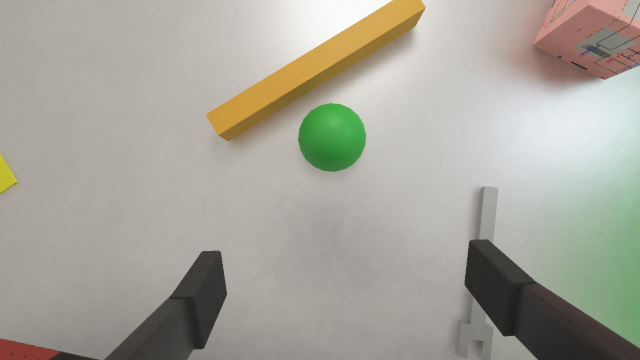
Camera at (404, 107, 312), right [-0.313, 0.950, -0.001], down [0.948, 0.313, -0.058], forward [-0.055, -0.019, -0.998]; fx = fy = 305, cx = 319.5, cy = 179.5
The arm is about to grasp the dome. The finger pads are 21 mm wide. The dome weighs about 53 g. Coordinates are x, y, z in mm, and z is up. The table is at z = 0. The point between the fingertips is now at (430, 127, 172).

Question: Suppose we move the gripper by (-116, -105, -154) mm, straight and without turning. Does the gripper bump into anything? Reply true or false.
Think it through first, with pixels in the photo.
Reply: Path of the gripper's tip: (345, 268) to (266, 84)
Height above the table: 172 mm to 19 mm
After 213 mm, a finger hits the plastic bar at (324, 71).
Answer: true
